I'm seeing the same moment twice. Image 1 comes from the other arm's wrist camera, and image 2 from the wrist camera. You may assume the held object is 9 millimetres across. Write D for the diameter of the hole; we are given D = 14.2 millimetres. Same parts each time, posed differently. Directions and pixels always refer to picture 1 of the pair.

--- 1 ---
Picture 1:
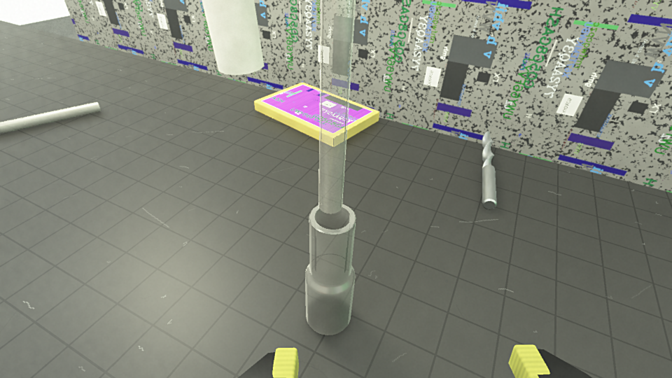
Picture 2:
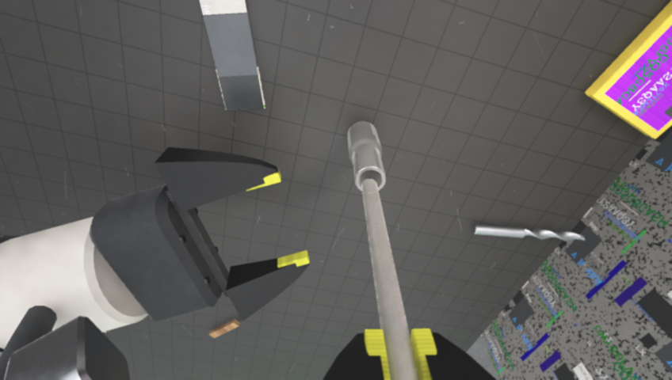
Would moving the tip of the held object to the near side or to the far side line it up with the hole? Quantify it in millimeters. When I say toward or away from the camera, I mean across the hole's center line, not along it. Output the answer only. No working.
Far side, 1.3 mm
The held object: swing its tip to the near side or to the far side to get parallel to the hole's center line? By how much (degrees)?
Far side, 0.1 degrees
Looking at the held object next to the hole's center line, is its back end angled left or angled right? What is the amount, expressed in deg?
0.0 degrees
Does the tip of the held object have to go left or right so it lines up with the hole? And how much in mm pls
Right, 1.0 mm
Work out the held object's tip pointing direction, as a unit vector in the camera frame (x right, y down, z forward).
[-0.04, 0.79, 0.62]

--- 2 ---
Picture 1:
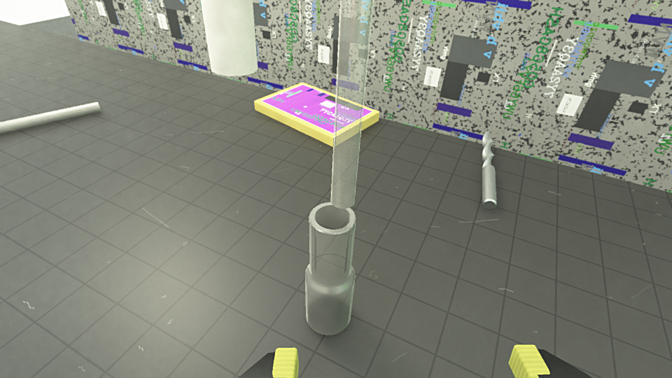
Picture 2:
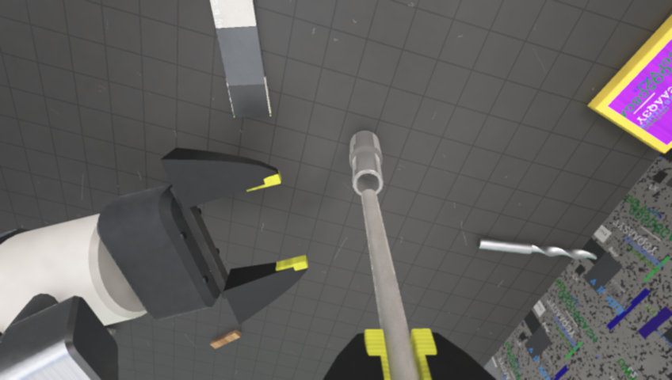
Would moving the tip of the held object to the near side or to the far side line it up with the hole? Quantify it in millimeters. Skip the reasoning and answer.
Far side, 0.1 mm
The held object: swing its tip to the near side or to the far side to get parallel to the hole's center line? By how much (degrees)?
Far side, 3.0 degrees
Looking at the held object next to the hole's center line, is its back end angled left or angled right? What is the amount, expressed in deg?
Right, 0.4 degrees
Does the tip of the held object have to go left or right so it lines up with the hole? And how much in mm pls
Left, 3.5 mm
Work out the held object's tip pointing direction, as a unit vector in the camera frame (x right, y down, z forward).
[-0.05, 0.82, 0.58]

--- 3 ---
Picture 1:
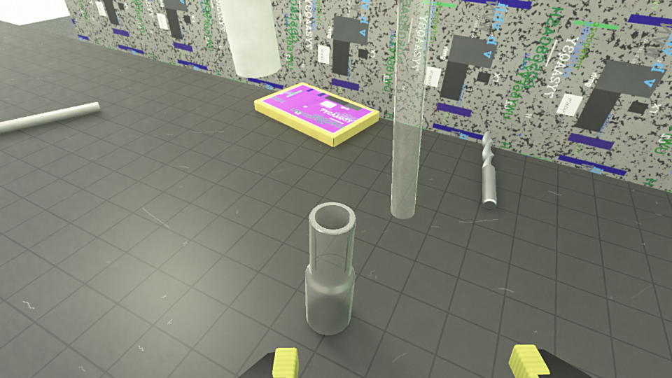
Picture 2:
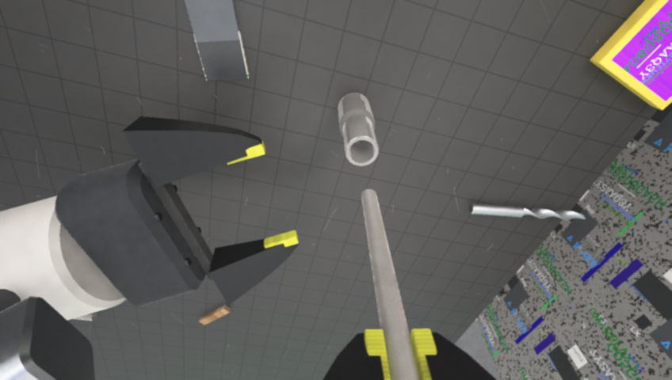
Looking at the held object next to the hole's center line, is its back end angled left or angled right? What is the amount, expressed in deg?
Left, 6.2 degrees
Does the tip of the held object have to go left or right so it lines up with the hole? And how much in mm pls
Left, 26.6 mm
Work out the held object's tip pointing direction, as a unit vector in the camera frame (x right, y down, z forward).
[0.07, 0.79, 0.61]
